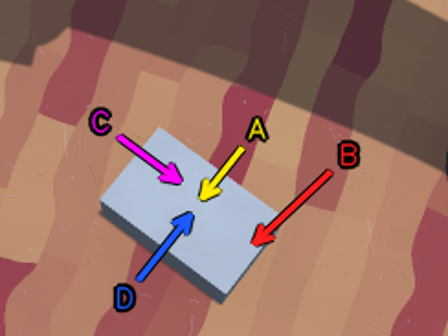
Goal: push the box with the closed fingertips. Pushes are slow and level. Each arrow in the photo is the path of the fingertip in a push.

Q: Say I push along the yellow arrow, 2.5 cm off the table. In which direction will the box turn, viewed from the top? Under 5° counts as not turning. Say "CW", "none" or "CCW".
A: none
